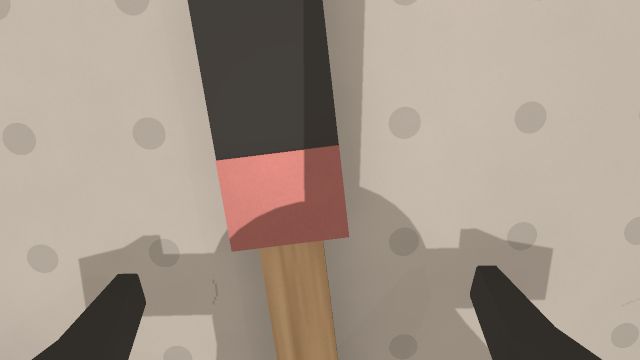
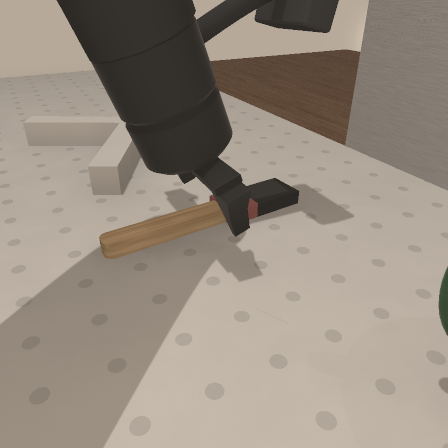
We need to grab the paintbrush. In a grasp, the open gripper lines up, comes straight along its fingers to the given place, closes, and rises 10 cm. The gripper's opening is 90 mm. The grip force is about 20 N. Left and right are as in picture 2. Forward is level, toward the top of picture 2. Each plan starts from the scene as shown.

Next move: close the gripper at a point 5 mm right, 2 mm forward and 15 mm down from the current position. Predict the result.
It's held firmly, and lifts cleanly.

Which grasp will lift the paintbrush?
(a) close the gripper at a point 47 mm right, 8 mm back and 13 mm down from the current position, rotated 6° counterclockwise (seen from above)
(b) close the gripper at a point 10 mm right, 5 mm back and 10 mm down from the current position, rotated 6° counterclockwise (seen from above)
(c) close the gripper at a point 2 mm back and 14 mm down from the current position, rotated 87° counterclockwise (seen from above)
(b)

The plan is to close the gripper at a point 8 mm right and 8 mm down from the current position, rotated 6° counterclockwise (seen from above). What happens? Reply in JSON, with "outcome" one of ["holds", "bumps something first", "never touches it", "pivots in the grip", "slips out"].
{"outcome": "holds"}

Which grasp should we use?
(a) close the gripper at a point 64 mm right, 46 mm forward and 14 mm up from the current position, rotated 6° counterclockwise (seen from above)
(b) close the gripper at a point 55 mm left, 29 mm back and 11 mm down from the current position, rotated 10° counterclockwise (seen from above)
(b)

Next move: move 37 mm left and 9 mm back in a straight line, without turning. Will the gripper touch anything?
No

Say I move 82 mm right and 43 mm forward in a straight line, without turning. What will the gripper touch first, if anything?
Nothing
